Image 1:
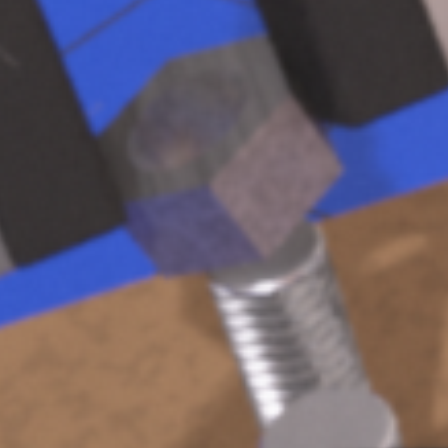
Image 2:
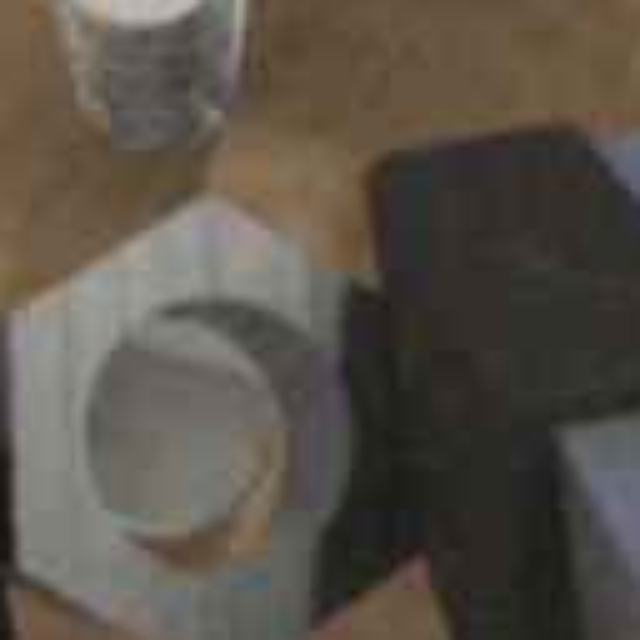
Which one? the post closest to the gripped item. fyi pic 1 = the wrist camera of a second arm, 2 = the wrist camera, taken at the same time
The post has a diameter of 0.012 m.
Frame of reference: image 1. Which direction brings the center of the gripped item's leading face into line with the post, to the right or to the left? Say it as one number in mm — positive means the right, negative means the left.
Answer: 0.1
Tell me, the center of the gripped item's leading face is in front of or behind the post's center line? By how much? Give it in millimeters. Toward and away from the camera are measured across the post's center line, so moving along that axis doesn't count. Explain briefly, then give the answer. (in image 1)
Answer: Leading end at [244, 193], post at [262, 249]
Gap along the axis ≈ 5.8 mm
Pushed straight on, it lands at [259, 241]
Its miss has a component of 8.6 px away from the viewer
Scale that way ≈ 6.28 px/mm
Offset = 8.6 / 6.28 = 1.4 mm
Answer: Behind, 1.4 mm
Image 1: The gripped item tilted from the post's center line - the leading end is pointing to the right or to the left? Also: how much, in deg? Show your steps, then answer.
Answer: Leading end at [244, 193]
10 mm back along its center line: [188, 120]
If it were straight, that would be at [215, 107]
The difference has a component of 30.4 px to the left
At about 11.1 px/mm, that's 30.4 / 11.1 = 2.7 mm
Its back end leans asin(2.7 / 10) = 16° that way, so its leading end points to the right
Answer: Right, 16 degrees
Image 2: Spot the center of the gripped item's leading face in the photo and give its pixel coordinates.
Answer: [162, 446]
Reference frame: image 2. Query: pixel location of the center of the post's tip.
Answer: [162, 423]
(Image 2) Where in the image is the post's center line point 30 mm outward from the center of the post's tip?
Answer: [148, 391]
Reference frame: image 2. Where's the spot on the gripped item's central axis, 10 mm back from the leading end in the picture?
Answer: [218, 435]
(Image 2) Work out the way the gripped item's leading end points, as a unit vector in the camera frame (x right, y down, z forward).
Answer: [-0.20, 0.23, 0.95]
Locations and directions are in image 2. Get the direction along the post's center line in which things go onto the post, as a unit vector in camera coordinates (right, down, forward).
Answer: [0.08, 0.22, 0.97]
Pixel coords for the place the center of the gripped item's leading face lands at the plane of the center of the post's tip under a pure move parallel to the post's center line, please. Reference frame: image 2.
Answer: [164, 449]
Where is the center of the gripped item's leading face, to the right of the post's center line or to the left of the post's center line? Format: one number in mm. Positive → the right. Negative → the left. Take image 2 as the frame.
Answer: 0.1
